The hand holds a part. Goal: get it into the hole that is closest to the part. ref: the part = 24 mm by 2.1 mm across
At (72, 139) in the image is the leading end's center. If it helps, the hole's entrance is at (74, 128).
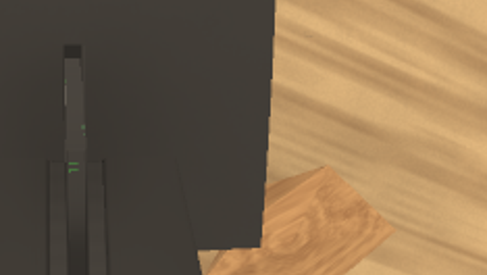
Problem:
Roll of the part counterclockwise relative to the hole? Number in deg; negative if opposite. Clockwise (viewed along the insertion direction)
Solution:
0
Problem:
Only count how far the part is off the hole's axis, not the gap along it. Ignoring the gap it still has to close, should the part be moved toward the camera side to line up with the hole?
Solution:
Yes
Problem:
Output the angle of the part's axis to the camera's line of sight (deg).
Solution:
22°
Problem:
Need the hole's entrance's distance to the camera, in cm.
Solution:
13.2 cm
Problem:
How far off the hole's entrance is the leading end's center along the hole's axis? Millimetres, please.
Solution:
2 mm
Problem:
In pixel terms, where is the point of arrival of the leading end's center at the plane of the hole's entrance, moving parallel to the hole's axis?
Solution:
(72, 134)
